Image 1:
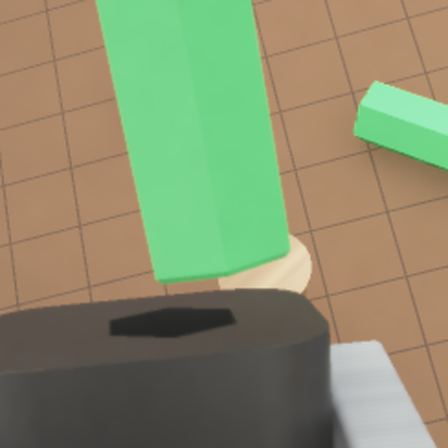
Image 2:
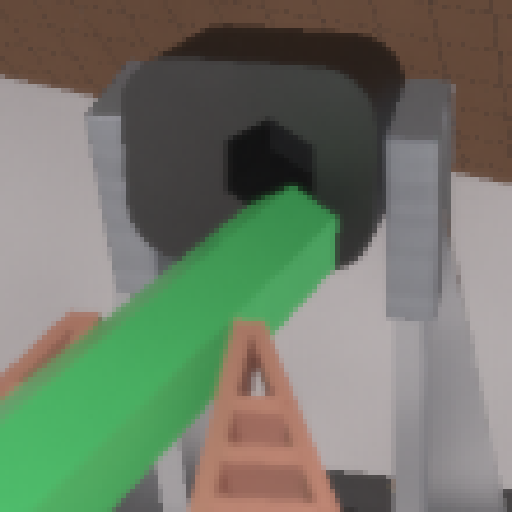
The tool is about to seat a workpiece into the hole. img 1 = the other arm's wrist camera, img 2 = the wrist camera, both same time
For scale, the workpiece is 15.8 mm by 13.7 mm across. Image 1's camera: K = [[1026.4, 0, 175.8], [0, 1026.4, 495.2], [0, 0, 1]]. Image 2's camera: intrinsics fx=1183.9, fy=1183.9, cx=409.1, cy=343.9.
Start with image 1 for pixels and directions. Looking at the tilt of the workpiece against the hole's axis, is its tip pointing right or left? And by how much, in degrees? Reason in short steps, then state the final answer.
Tip at [220, 265]
20 mm back along its center line: [181, 57]
If it were straight, that would be at [206, 53]
The difference has a component of 24.9 px left
At about 10.51 px/mm, that's 24.9 / 10.51 = 2.4 mm
Its rear end leans asin(2.4 / 20) = 7° that way, so its tip points right
Answer: 7 degrees right
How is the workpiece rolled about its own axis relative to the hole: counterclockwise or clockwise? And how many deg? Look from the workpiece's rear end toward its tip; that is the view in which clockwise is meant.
0 degrees
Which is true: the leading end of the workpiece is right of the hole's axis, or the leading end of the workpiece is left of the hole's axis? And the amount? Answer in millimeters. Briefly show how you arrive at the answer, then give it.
Tip at [220, 265], hole at [171, 321]
Gap along the axis ≈ 7.0 mm
Pushed straight in, it lands at [225, 332]
Its miss has a component of 53.1 px right
Scale that way ≈ 9.23 px/mm
Offset = 53.1 / 9.23 = 5.8 mm
Answer: 5.8 mm right
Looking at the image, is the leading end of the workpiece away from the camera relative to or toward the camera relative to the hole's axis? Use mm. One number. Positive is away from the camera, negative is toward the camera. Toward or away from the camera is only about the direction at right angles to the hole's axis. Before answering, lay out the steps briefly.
Image 1: tip at [220, 265], hole at [171, 321]
Image 2: tip at [293, 235], hole at [270, 169]
Let g be the gap along the axis, d the offset away from image 1's camera, and s the offset to the right in image 1
s ≈ 5.8 mm
In image 1 it looks 5.3 mm out along the axis: 0.98 g + 0.21 d - 0.01 s = 5.3
In image 2 it looks 4.8 mm out along the axis: 0.38 g - 0.74 d - 0.56 s = 4.8
Solving: g = 7.0 mm, d = -7.3 mm
Answer: -7.3
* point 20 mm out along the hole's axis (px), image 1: [154, 132]
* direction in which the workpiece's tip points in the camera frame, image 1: [0.20, 0.91, 0.37]
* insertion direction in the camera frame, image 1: [0.09, 0.92, 0.37]
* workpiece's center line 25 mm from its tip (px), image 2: [227, 296]
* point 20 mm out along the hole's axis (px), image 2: [233, 211]
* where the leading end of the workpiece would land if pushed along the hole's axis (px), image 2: [304, 220]
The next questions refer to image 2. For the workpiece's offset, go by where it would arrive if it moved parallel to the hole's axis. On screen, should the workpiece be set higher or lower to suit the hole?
higher
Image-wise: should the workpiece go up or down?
Up
